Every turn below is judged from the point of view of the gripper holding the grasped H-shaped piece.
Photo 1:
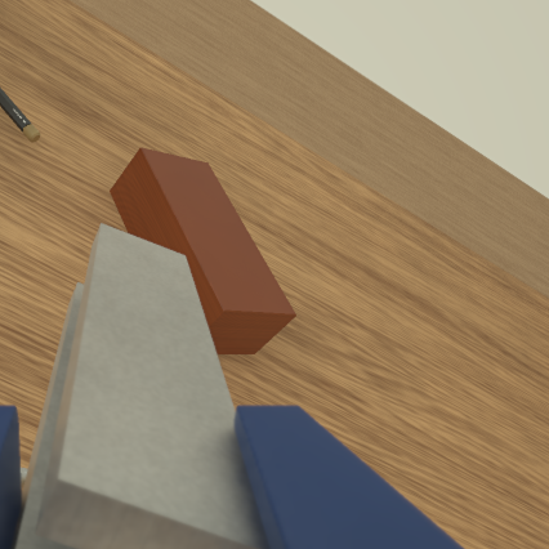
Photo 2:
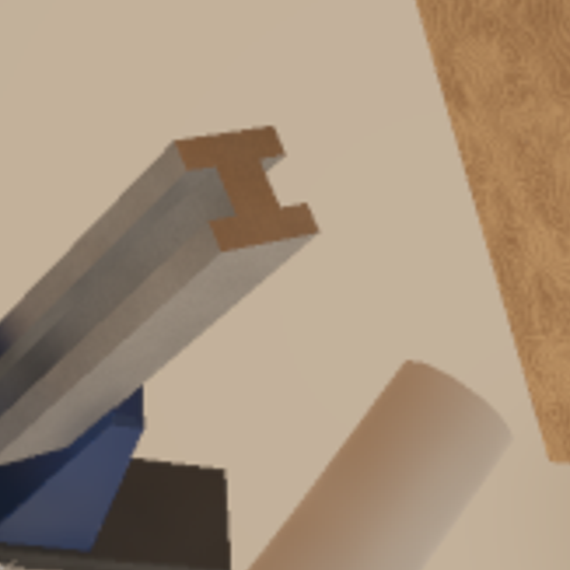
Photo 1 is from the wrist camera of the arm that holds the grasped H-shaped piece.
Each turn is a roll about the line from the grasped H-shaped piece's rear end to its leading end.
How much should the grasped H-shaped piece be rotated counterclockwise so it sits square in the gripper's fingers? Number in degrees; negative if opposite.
+22
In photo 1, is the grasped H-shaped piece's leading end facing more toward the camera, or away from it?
away
